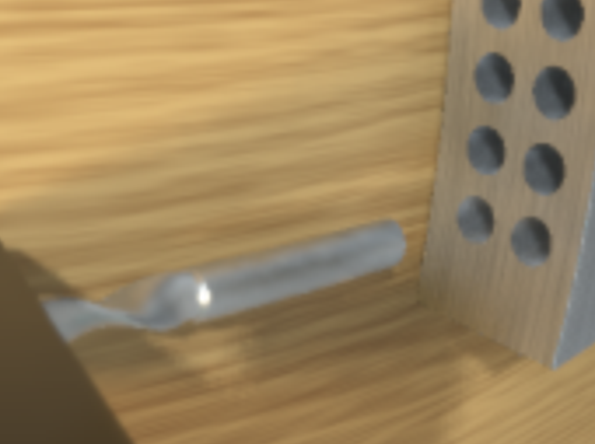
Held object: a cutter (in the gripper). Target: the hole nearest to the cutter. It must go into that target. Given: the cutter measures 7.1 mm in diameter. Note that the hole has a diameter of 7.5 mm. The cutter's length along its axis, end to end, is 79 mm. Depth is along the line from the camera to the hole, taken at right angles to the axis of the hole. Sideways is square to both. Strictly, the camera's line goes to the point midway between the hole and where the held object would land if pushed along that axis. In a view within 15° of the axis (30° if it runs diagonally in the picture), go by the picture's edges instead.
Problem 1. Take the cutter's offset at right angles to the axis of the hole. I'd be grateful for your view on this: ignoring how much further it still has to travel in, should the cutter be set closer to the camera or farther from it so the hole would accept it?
closer

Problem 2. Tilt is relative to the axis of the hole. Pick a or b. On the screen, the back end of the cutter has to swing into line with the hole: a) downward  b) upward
a

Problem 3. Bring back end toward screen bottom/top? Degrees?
Toward screen bottom, 2°

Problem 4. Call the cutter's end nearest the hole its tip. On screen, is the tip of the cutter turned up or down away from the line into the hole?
down

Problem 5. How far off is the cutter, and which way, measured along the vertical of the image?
1.6 mm toward the top
